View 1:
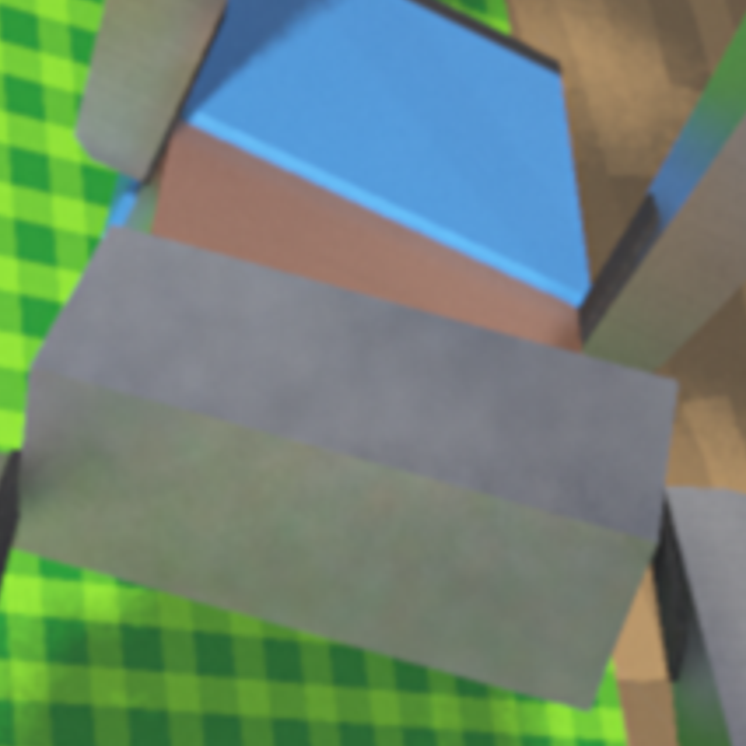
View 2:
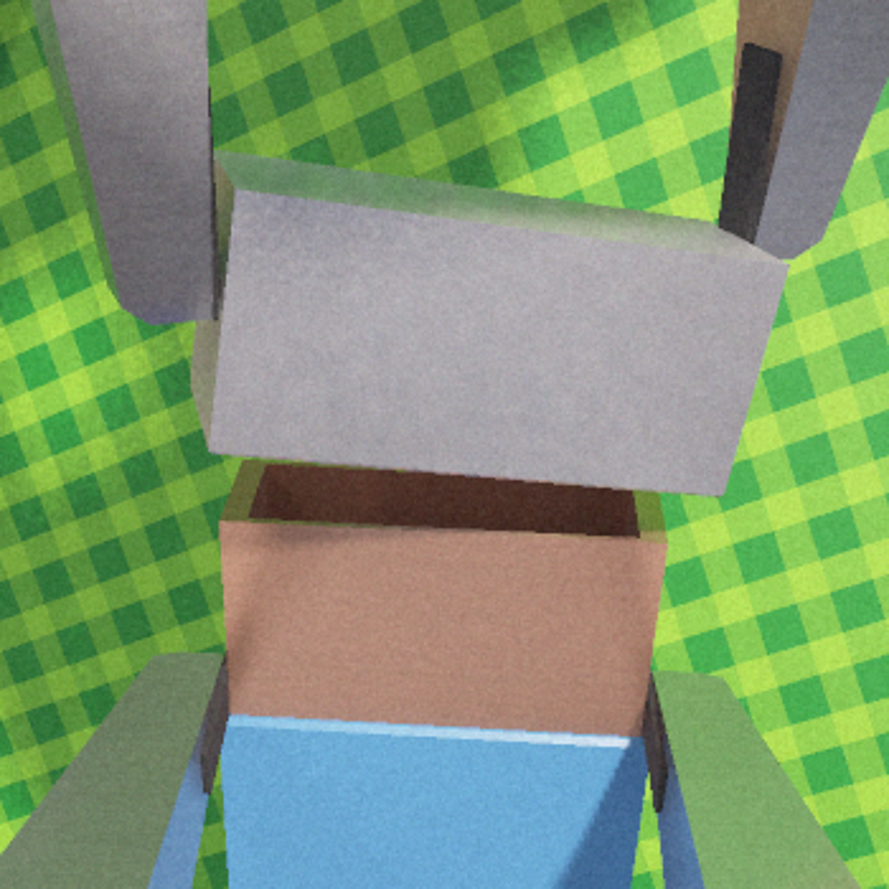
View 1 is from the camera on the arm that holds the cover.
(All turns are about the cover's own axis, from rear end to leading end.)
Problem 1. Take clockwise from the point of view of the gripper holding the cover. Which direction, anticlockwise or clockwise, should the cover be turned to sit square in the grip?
Anticlockwise
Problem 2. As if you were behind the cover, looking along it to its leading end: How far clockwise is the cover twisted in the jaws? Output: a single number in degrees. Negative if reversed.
8.6
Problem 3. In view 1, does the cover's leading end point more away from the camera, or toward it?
Away
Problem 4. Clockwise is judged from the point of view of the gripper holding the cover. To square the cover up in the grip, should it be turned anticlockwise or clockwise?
Anticlockwise
